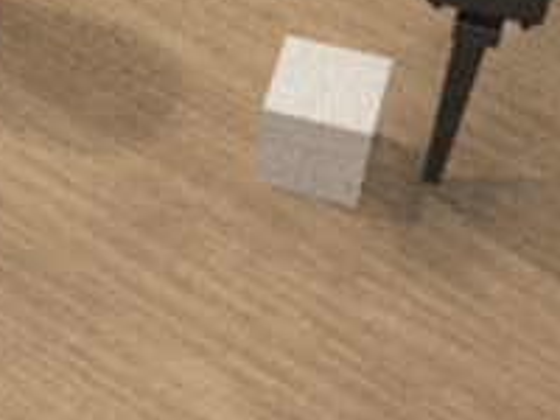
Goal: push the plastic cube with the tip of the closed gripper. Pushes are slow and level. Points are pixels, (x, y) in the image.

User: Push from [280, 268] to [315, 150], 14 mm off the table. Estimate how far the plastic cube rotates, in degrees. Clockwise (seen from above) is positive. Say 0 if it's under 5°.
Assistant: 0

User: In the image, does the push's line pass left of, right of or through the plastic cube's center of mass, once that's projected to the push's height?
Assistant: Through it
